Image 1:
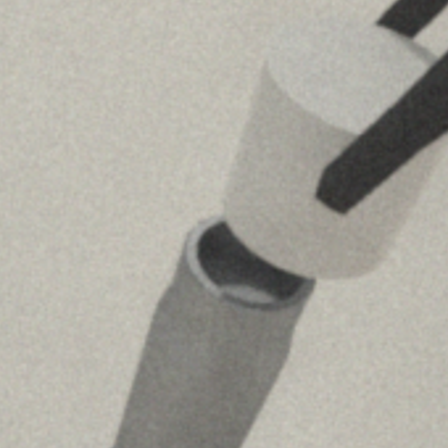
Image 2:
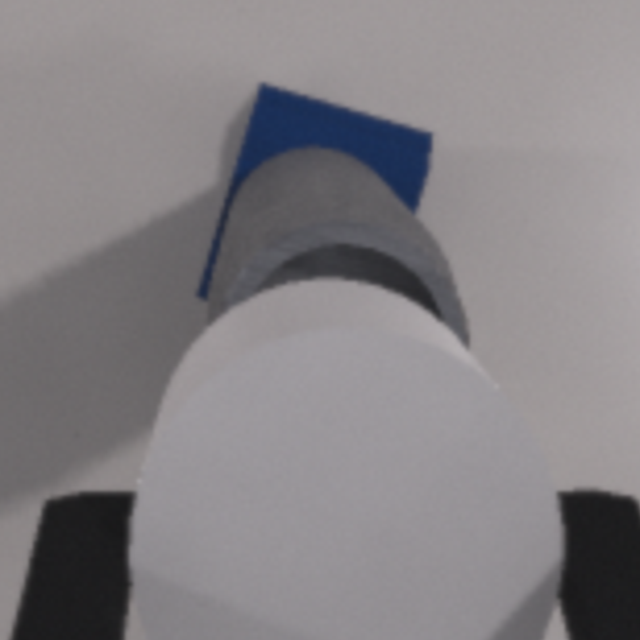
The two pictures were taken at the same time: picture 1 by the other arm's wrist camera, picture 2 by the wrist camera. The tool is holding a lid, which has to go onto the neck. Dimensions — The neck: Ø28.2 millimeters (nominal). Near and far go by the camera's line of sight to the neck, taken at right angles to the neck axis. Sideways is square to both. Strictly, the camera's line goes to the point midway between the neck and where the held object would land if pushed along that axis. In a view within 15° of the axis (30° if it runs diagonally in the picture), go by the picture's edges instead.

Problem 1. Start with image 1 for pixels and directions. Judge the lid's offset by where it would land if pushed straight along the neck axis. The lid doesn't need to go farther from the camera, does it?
Yes, it does.
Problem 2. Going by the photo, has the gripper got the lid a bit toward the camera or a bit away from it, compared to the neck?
A bit toward the camera, 1.9 mm.
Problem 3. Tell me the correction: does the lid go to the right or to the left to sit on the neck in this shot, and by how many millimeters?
To the left, 6.7 millimeters
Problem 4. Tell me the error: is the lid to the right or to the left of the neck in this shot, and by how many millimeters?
To the right, 6.7 millimeters
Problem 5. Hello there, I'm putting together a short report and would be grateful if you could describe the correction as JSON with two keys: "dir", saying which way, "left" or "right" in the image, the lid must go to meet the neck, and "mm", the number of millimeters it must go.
{"dir": "left", "mm": 6.7}
